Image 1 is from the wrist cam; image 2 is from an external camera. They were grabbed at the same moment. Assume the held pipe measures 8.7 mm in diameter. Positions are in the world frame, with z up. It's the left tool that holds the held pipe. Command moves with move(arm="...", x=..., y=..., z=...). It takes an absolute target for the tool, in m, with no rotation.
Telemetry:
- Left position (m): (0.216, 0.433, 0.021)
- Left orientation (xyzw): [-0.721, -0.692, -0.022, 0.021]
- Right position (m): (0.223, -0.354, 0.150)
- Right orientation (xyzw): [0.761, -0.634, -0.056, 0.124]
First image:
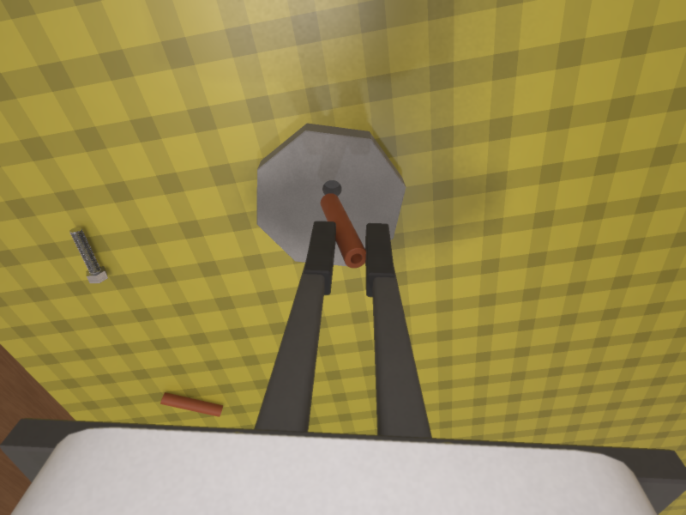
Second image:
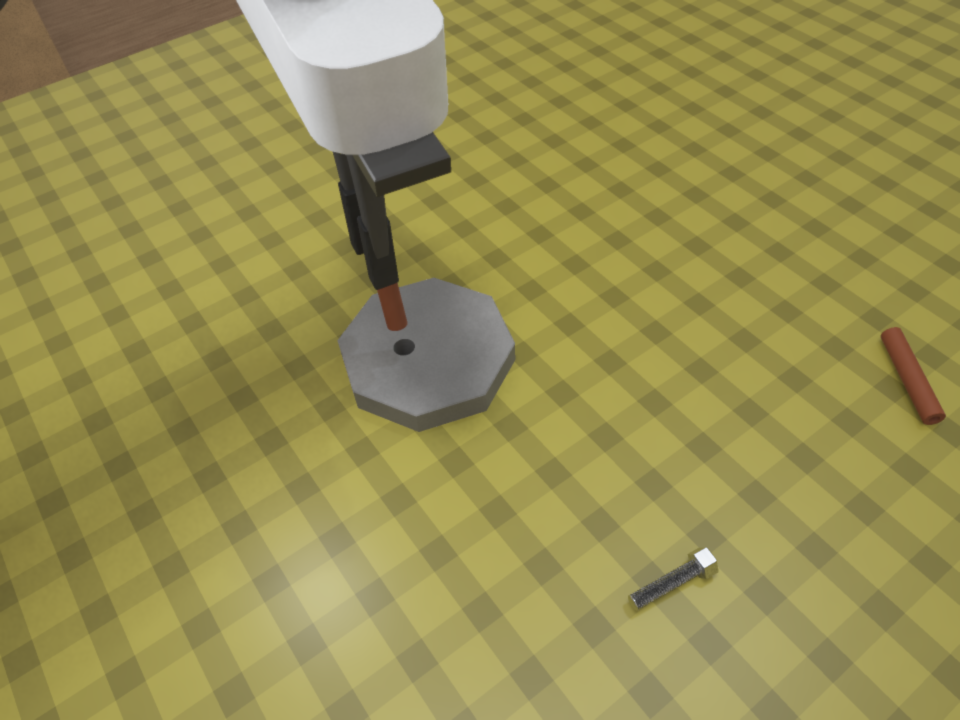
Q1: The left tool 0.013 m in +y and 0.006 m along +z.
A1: move(arm="left", x=0.216, y=0.446, z=0.027)
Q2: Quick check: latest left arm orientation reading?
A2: [-0.721, -0.692, -0.022, 0.021]
